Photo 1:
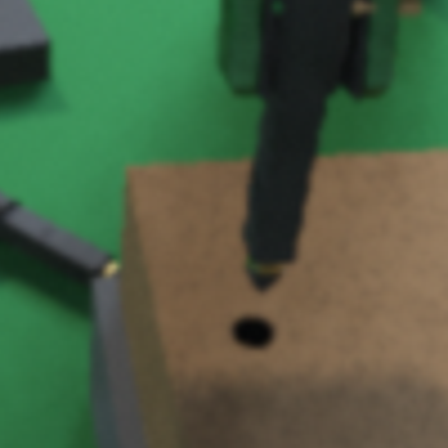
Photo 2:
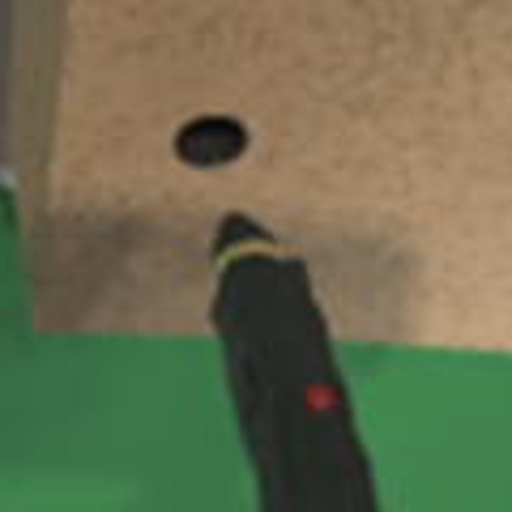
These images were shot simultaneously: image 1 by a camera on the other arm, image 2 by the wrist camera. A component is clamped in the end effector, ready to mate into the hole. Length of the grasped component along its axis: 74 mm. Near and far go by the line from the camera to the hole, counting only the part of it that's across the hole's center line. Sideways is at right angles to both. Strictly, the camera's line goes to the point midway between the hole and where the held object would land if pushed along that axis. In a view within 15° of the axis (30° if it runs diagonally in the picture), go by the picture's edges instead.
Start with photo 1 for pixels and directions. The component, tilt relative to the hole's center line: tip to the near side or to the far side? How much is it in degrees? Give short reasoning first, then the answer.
If it were straight, the component would be seen about 46° from end-on
It's seen about 49° from end-on
Its tail end leans 49 - 46 = 3° to the far side, so its tip points to the near side
Final answer: 3° to the near side

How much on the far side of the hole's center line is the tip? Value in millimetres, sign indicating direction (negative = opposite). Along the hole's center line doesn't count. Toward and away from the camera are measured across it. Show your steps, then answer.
Photo 1: tip at [260, 287], hole at [253, 332]
Photo 2: tip at [233, 220], hole at [211, 142]
Let g be the gap along the axis, d the offset away from photo 1's camera, and s the offset to the right in photo 1
s ≈ 0.0 mm
In photo 1 it looks 7.6 mm out along the axis: 0.7 g + 0.72 d = 7.6
In photo 2 it looks 7.7 mm out along the axis: 0.7 g - 0.53 d + 0.47 s = 7.7
Solving: g = 10.9 mm, d = -0.1 mm
Final answer: -0.1
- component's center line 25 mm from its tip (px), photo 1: [282, 166]
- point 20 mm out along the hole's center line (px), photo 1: [266, 246]
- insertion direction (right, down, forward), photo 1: [-0.07, 0.75, 0.66]
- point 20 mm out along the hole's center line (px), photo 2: [253, 292]
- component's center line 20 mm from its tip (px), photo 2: [286, 387]
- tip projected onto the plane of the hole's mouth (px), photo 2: [211, 143]
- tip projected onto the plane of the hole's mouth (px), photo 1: [253, 332]
